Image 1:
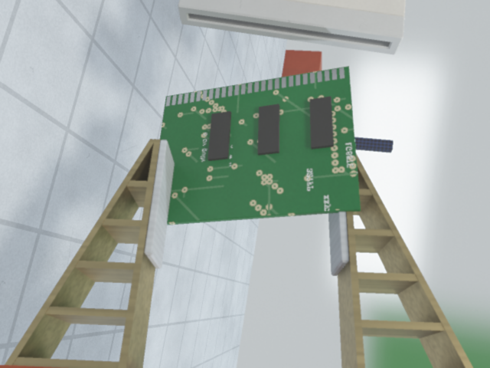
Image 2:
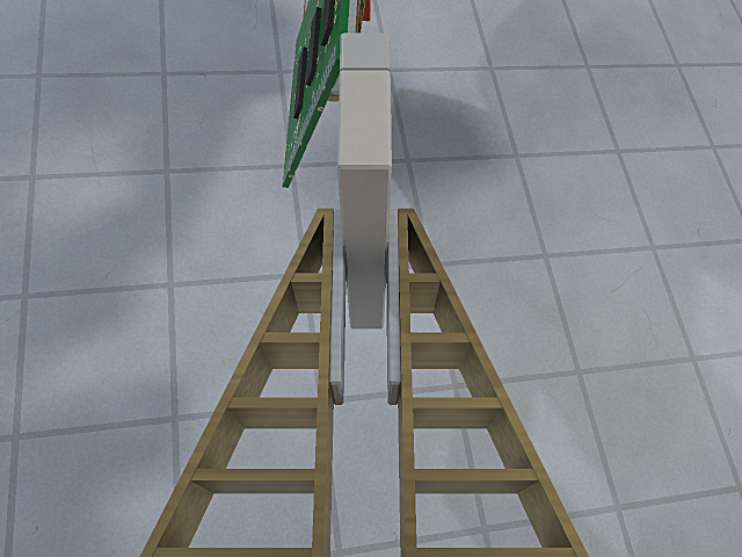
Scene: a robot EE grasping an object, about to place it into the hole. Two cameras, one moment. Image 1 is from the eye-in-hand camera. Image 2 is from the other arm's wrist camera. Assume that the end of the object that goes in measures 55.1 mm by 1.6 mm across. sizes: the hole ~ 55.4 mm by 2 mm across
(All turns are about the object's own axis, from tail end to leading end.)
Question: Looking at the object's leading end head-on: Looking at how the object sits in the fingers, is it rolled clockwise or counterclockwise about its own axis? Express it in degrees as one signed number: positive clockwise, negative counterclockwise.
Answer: 17
